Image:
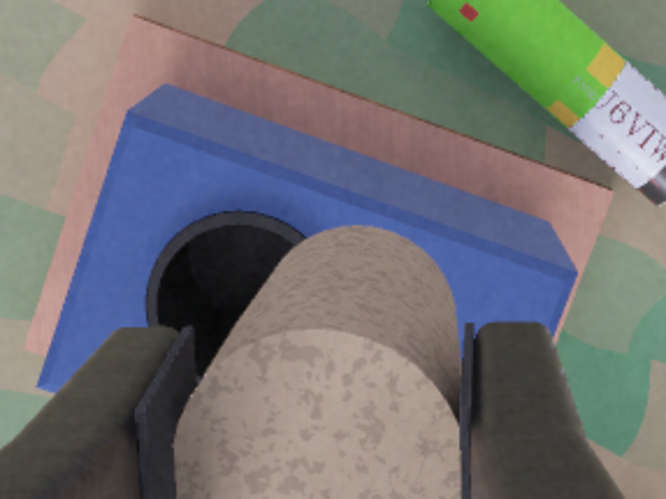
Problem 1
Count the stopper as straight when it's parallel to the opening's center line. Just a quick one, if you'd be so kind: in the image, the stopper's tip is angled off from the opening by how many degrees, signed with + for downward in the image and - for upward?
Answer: -4°
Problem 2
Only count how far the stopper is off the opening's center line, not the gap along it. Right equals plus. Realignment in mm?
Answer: -17.3 mm
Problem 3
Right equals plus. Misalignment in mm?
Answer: 17.3 mm
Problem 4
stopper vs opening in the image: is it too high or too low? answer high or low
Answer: high
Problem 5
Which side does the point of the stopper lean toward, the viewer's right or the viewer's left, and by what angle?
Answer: The viewer's right, 3°
